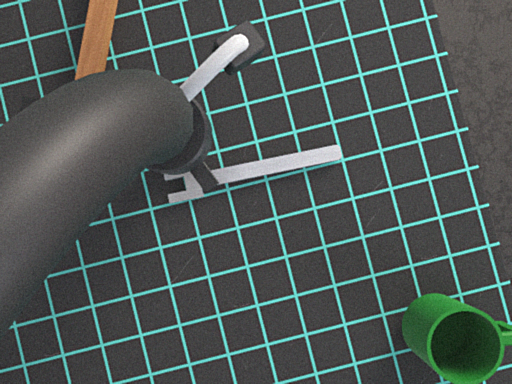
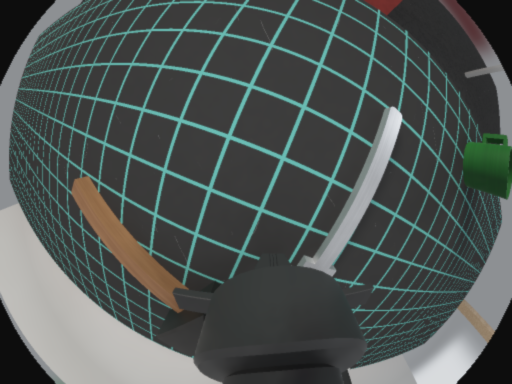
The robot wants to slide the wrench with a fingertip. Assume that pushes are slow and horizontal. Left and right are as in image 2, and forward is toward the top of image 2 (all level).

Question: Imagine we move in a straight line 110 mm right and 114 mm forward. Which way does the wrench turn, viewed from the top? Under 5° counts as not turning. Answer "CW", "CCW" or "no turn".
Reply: CW
